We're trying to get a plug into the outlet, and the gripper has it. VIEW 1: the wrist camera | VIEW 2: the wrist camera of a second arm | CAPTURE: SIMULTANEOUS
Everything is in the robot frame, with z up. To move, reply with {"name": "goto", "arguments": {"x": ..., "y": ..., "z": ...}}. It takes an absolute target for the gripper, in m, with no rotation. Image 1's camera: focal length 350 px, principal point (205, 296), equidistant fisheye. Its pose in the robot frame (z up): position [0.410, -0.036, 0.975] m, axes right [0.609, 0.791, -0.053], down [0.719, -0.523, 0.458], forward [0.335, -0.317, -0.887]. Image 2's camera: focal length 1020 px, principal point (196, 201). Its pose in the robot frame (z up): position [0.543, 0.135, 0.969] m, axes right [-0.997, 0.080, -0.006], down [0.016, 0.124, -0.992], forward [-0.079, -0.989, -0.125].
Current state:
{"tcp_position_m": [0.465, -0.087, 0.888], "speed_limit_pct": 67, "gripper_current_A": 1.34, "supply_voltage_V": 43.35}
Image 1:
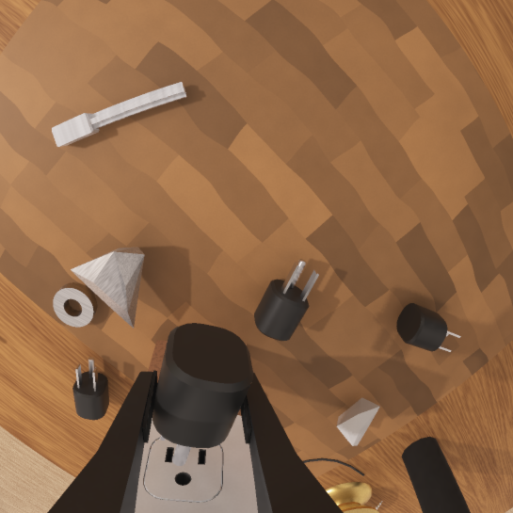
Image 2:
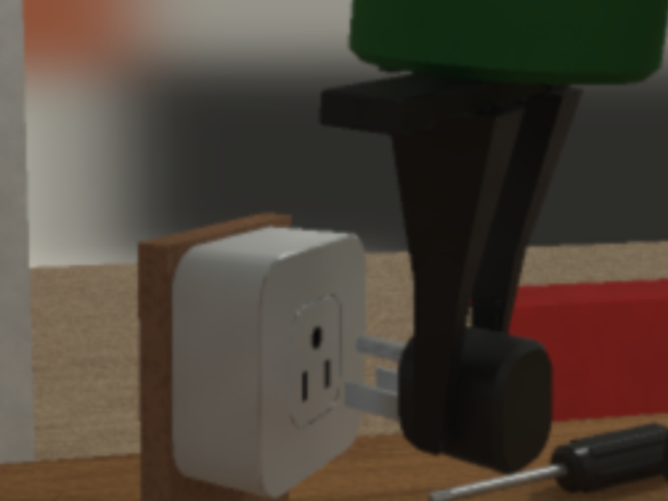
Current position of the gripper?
[0.465, -0.087, 0.888]
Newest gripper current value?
1.34 A
